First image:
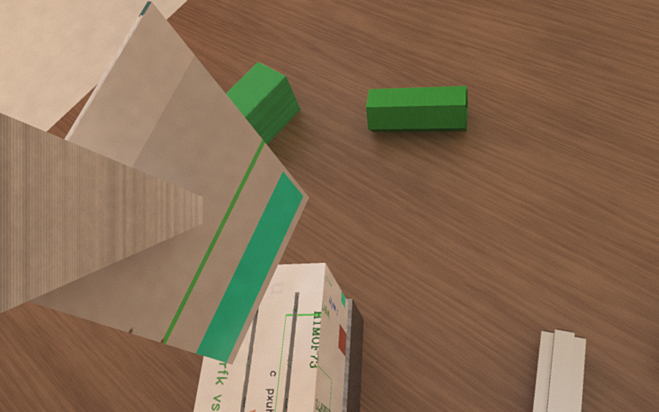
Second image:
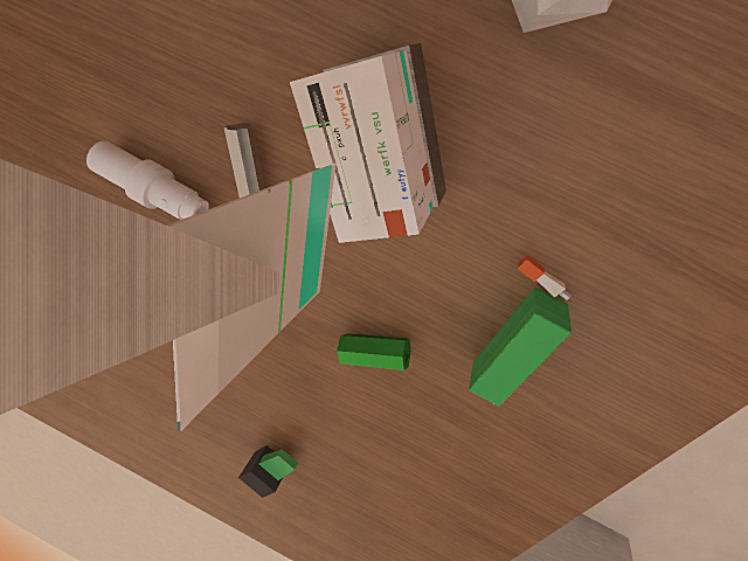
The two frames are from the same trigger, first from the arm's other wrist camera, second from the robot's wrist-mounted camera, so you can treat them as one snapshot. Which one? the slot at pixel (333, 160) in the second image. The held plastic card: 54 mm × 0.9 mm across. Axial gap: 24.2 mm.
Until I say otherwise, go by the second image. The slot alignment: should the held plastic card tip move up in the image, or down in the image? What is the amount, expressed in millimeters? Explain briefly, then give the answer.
Tip at [326, 231], slot at [333, 160]
Gap along the axis ≈ 24.2 mm
Pushed straight in, it lands at [348, 209]
Its miss has a component of 48.2 px down in the image
Scale that way ≈ 2.24 px/mm
Offset = 48.2 / 2.24 = 21.5 mm
=> up, 21.5 mm
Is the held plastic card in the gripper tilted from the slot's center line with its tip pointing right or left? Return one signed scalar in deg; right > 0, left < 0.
-1
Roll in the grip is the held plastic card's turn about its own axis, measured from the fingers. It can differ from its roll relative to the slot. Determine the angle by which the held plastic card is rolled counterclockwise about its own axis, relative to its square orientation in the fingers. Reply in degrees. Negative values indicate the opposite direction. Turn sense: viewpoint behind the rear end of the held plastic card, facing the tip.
-17
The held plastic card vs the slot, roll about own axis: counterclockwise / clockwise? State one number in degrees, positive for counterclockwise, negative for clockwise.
-22
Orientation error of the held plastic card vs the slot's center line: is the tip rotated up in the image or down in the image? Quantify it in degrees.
down, 8 degrees
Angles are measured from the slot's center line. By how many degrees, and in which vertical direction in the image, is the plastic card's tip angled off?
8° down
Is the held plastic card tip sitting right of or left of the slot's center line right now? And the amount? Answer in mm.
right, 5.9 mm
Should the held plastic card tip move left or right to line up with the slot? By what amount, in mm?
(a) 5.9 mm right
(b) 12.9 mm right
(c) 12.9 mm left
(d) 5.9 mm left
d
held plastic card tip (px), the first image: [271, 277]
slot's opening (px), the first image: [288, 374]
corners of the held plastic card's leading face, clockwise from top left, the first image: [304, 200], [307, 201], [234, 360], [232, 359]
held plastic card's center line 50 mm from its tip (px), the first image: [184, 214]
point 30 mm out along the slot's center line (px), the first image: [255, 345]
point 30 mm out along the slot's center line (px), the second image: [301, 182]
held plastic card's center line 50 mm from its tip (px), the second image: [260, 279]
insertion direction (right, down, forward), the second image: [0.30, -0.50, 0.81]
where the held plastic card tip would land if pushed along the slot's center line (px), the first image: [294, 306]
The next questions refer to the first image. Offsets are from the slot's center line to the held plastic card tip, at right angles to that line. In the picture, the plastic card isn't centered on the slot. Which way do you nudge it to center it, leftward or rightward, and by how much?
Leftward, 1.3 mm
